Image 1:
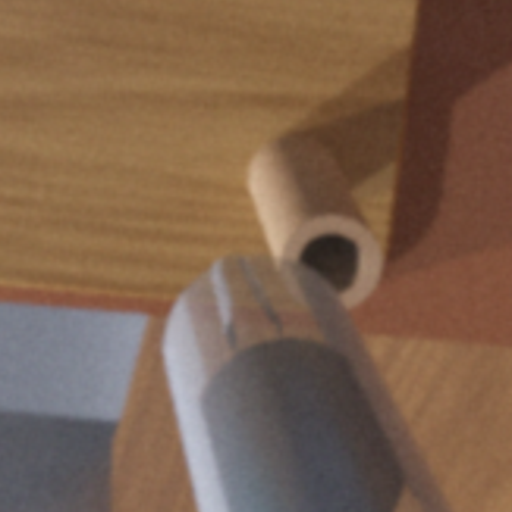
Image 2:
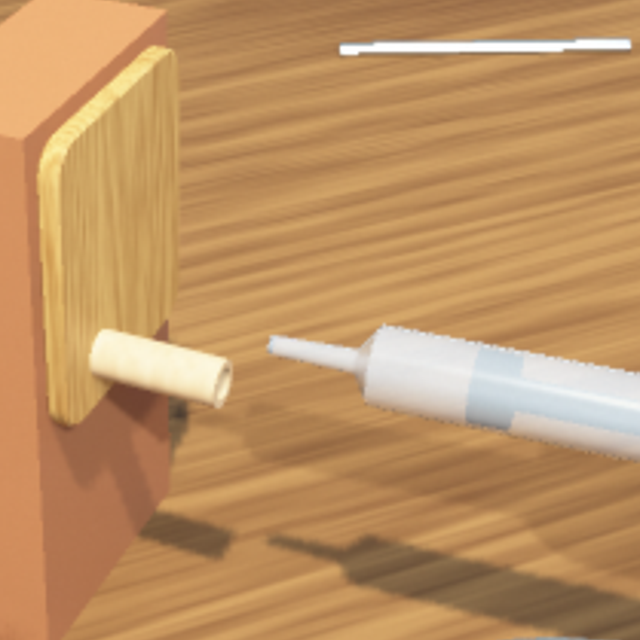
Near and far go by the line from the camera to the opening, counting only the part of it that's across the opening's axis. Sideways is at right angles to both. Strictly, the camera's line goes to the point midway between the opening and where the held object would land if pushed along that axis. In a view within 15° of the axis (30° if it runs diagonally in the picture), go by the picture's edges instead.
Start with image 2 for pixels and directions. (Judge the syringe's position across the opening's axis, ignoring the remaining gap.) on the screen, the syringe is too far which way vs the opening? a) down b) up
b

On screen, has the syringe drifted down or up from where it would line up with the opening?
Up

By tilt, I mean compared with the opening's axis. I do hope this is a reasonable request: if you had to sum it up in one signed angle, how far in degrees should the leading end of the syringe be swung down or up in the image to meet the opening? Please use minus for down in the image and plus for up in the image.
+2°

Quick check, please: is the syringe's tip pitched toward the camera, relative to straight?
Yes

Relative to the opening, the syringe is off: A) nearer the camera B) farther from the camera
A

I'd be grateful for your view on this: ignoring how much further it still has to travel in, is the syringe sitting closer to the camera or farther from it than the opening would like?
closer

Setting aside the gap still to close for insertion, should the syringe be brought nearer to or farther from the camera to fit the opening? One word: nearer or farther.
farther
